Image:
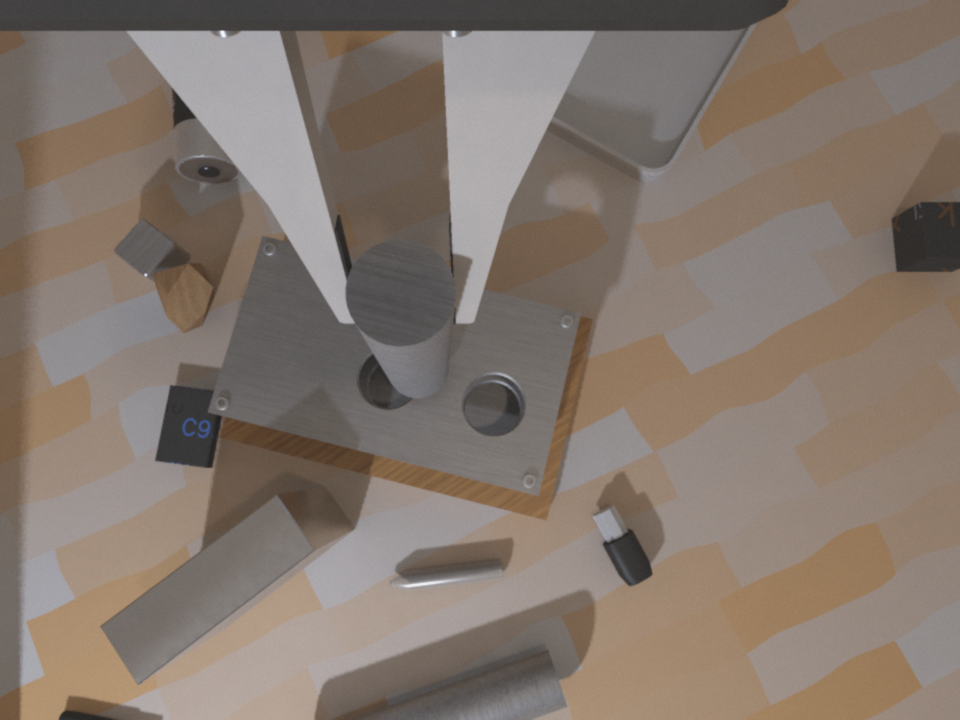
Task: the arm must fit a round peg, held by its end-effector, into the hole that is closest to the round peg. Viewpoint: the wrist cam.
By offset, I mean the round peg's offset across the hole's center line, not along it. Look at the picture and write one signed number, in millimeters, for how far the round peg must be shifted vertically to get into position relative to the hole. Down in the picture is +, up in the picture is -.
+3.4 mm

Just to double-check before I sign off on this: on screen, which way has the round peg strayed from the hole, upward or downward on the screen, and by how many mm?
Upward, 3.4 mm

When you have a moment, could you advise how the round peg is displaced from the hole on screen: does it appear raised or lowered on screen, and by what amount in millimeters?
Raised, 3.4 mm

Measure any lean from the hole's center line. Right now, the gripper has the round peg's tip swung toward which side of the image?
Left

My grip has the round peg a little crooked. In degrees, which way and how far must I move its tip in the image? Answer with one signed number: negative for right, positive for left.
-3°

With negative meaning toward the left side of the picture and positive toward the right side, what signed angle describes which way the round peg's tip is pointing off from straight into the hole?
-3°

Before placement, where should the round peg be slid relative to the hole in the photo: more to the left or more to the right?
It should be slid more to the left.
